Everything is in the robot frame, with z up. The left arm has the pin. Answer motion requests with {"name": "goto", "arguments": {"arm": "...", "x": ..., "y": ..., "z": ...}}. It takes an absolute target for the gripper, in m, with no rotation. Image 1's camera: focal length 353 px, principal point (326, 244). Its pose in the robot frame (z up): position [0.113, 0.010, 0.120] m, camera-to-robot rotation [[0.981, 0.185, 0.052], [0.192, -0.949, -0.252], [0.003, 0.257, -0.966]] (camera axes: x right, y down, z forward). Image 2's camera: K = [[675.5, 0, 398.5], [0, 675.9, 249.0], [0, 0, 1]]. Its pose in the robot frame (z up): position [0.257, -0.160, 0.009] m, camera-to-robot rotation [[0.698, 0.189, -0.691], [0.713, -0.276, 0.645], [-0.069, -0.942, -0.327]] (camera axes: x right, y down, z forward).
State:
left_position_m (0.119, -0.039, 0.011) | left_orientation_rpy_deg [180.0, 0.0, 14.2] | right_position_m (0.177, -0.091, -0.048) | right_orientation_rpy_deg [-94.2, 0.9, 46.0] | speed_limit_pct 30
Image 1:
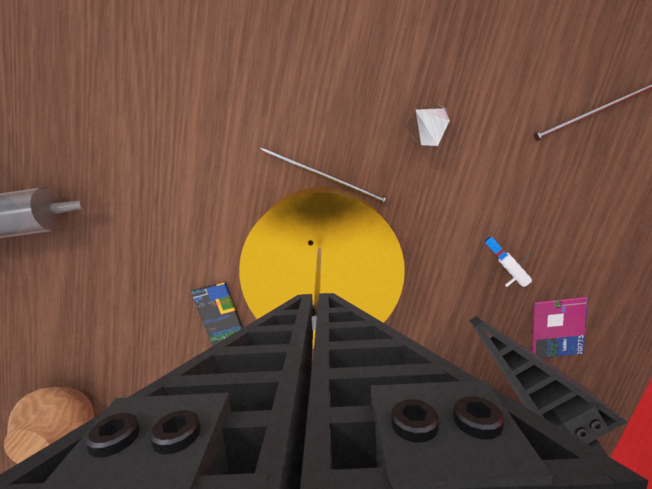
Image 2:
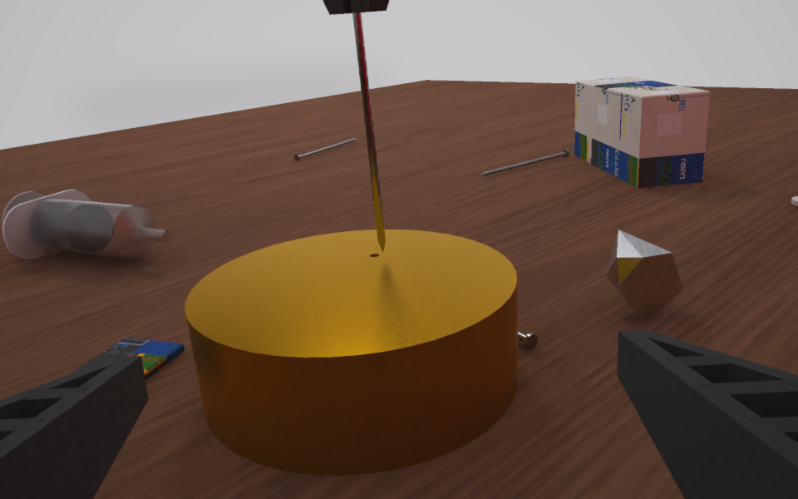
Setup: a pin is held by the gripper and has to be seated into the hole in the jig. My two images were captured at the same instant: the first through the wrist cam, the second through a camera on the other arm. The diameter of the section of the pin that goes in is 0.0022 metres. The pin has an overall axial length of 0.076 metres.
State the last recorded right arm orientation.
[-94.2, 0.9, 46.0]

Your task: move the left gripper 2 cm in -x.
{"name": "goto", "arguments": {"arm": "left", "x": 0.099, "y": -0.039, "z": 0.011}}

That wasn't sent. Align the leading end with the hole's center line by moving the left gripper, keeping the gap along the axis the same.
{"name": "goto", "arguments": {"arm": "left", "x": 0.114, "y": -0.038, "z": 0.011}}
